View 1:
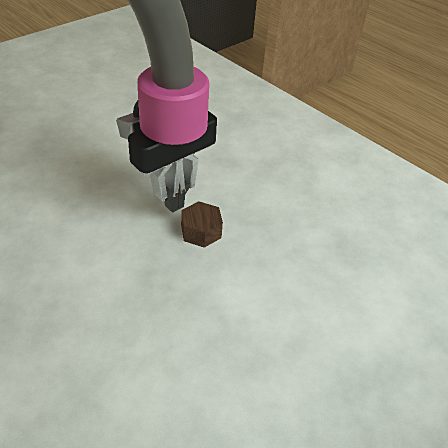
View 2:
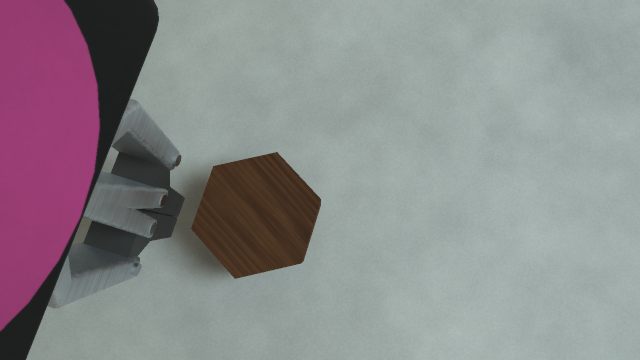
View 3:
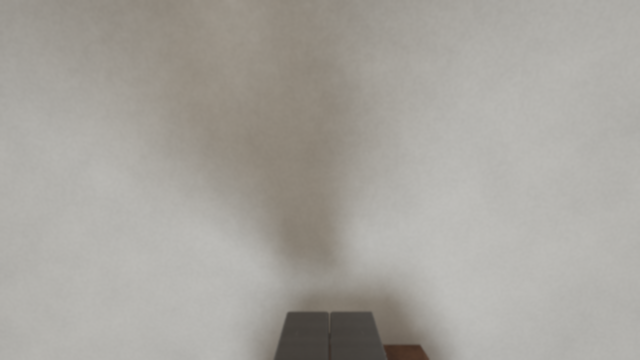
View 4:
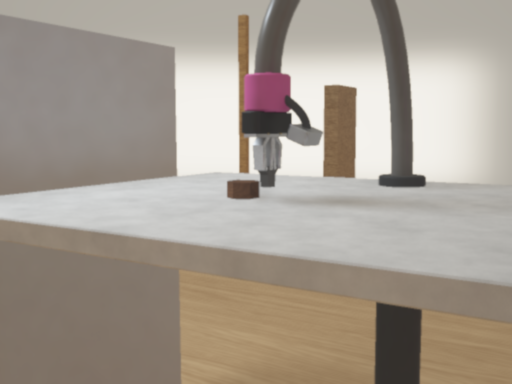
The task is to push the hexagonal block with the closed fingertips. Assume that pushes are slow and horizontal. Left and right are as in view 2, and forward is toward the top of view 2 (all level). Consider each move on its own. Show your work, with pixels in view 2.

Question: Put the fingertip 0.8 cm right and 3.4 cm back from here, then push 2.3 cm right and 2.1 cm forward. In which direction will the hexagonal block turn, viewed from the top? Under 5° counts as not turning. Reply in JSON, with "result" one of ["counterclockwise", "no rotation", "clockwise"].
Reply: Center of mass: (260, 216)
Path: (173, 293) to (230, 241)
The line of the push goes through the center of mass.
That leaves almost no lever to turn it.
Answer: {"result": "no rotation"}

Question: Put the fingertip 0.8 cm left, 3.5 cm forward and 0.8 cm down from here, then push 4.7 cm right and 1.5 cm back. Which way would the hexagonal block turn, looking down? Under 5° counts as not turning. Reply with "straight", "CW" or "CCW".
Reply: Center of mass: (260, 216)
Path: (153, 135) to (256, 167)
Looking along the push, its line passes 2.0 cm left of the center of mass.
Pushing on the left turns it clockwise.
Answer: CW

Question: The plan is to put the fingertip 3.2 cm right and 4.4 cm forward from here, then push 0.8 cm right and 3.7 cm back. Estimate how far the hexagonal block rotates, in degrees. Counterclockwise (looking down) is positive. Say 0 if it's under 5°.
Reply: Center of mass: (260, 216)
Path: (237, 110) to (254, 194)
The line of the push goes through the center of mass.
That leaves almost no lever to turn it.
Answer: 0
